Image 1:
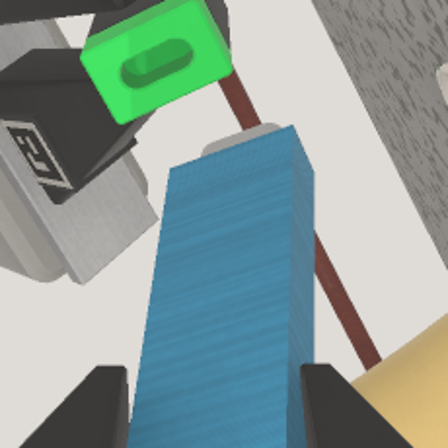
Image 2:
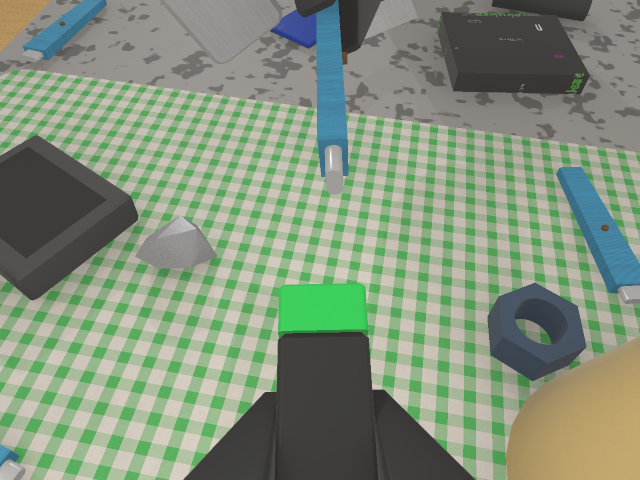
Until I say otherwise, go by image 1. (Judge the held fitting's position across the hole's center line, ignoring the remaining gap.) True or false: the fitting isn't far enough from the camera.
True
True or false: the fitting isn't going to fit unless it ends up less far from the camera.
False
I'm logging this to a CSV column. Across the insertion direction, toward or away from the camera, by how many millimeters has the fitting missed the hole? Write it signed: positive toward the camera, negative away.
2.3
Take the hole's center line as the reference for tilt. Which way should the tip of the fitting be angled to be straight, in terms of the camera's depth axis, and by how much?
Away from the camera, 2.0°
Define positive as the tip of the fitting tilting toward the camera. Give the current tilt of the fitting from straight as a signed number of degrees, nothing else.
2.0
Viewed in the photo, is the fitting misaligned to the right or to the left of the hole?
Right
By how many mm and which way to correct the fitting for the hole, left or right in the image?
10.4 mm left
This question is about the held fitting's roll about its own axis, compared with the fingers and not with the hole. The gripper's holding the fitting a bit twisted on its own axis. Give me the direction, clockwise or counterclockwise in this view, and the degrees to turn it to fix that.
Clockwise, 22.9°
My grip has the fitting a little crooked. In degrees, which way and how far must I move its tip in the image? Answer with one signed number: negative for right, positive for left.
4.0°
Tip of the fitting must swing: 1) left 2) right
1
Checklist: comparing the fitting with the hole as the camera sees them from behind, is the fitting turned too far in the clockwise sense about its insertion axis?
Yes
